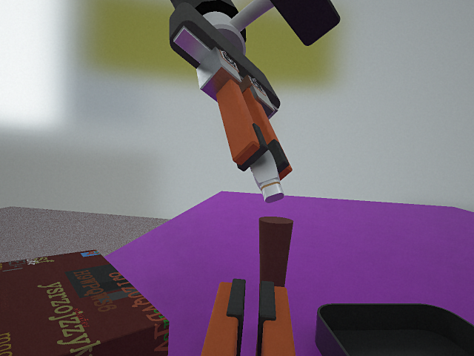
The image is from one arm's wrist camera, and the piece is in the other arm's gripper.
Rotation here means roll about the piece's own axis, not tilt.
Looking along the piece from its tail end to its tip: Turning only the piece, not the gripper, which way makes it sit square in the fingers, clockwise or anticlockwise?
clockwise

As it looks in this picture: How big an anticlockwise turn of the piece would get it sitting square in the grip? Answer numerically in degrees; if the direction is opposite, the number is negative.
29.8

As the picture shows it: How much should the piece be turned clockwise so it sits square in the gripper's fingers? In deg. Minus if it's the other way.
-29.8
